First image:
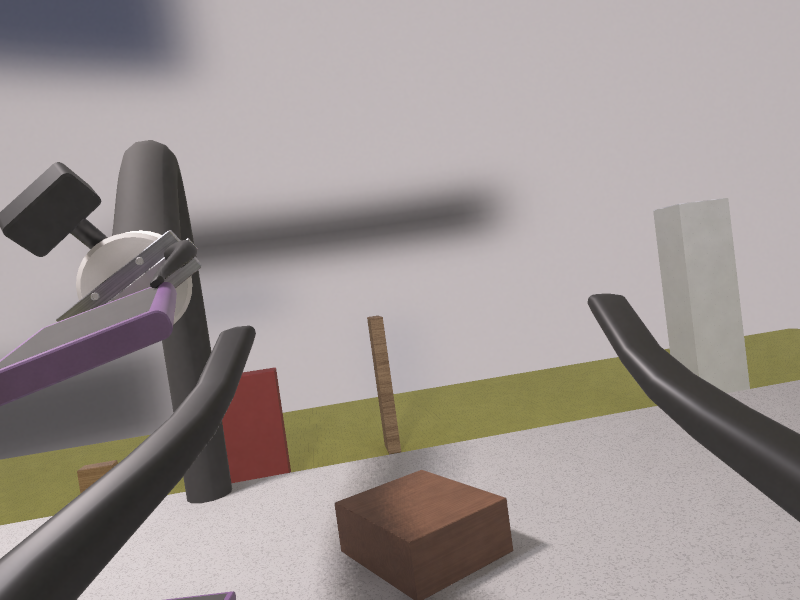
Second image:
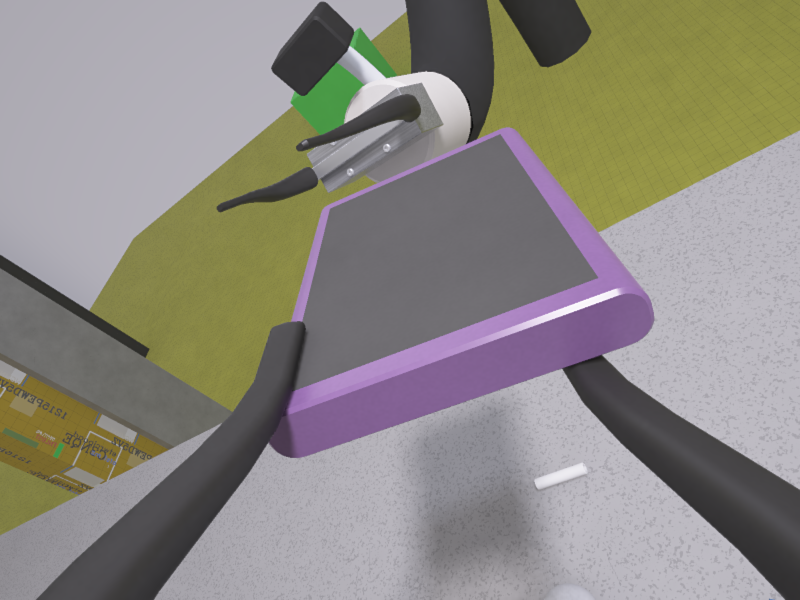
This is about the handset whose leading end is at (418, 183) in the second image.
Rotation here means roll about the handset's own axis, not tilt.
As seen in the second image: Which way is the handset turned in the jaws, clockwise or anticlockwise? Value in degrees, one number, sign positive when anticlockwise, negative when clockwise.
18
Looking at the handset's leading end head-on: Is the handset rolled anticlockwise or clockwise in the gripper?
Clockwise
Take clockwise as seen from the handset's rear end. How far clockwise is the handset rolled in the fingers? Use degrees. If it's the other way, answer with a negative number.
-18
